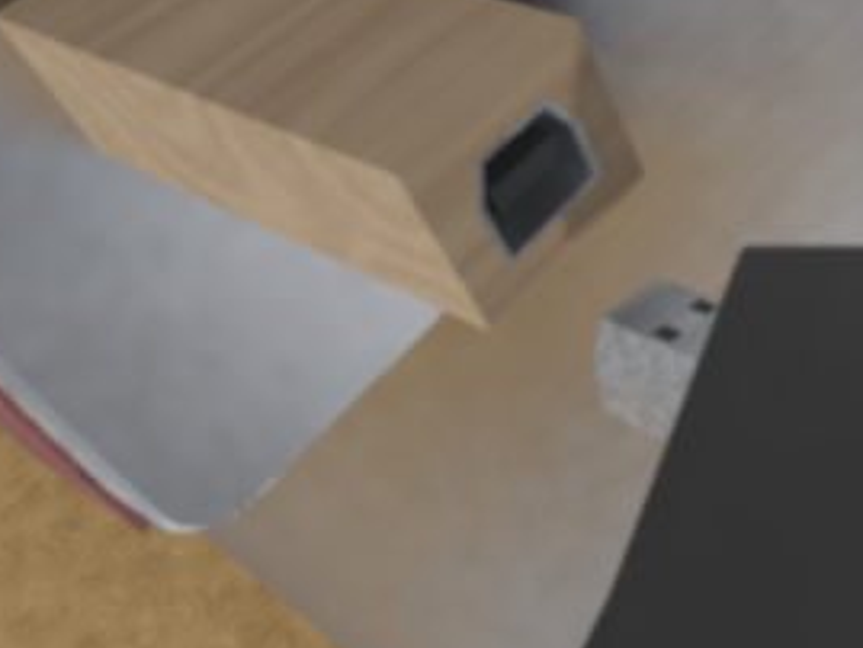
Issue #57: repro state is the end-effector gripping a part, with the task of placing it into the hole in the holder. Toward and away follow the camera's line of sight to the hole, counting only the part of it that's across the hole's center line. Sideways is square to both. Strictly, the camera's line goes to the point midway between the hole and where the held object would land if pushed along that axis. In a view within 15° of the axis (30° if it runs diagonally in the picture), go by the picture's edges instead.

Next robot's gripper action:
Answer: Swing the part's back end 2° away from the viewer, pivoting on its leading end. Turn it 16° anticlockwise, as seen from its back end. Move the part 7.8 mm toward the top of the picture and 10.1 mm toward the viewer. Then push it straight in.
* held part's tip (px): (635, 336)
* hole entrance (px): (535, 175)
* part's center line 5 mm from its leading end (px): (684, 359)
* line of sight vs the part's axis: 50°
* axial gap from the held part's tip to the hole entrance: 6.2 mm
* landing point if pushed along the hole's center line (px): (575, 310)
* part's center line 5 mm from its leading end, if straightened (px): (686, 358)
